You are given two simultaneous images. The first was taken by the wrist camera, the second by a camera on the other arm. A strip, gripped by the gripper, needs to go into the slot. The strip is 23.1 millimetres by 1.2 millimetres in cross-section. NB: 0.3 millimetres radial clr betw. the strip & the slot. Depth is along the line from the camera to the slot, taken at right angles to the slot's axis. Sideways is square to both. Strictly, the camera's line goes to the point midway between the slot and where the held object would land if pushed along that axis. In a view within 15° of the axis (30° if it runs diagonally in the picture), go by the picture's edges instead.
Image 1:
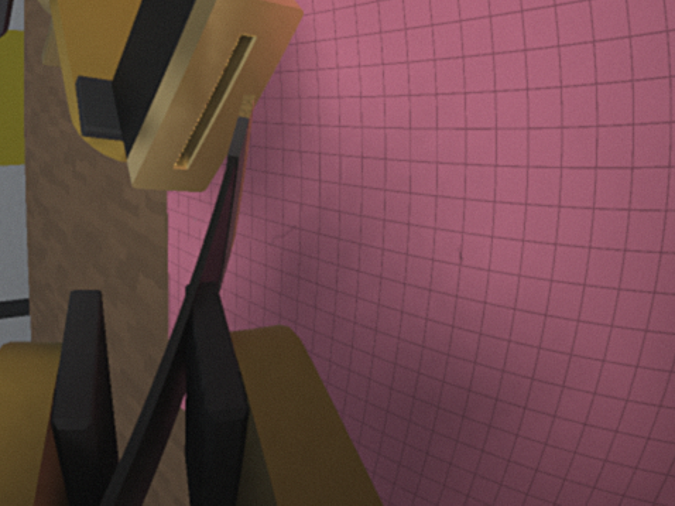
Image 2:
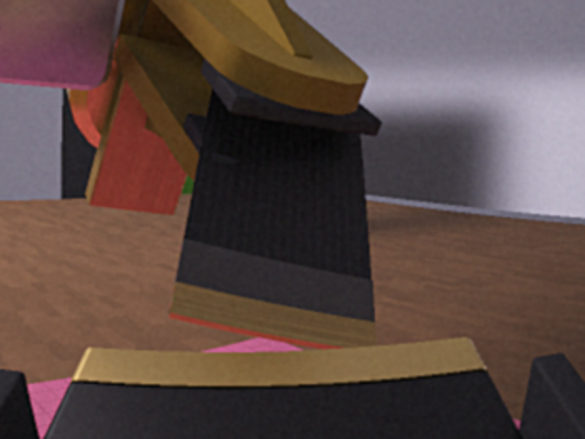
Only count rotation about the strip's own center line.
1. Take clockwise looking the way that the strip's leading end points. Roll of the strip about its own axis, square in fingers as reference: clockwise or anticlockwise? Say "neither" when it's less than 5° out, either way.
neither
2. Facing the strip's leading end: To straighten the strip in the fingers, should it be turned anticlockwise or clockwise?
clockwise
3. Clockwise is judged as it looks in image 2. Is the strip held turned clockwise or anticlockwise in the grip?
anticlockwise
